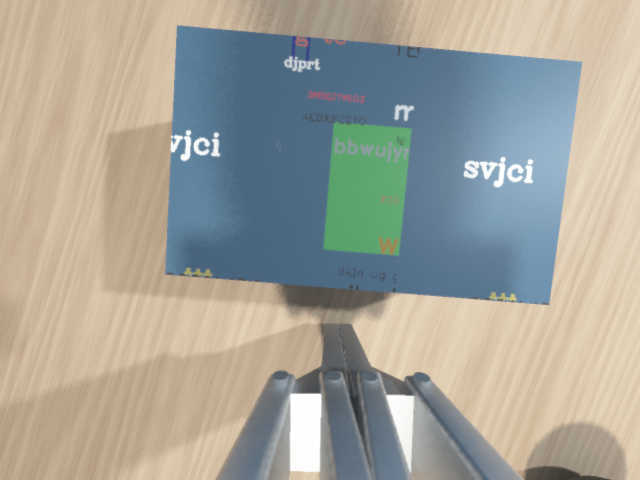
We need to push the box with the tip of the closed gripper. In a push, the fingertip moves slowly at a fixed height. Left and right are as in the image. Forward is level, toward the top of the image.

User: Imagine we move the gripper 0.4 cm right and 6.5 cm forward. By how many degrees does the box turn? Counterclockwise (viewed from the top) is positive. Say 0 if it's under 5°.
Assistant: 0

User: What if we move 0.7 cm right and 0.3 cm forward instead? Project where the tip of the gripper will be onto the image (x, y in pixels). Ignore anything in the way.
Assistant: (352, 340)

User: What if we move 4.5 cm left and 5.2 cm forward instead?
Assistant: (241, 238)
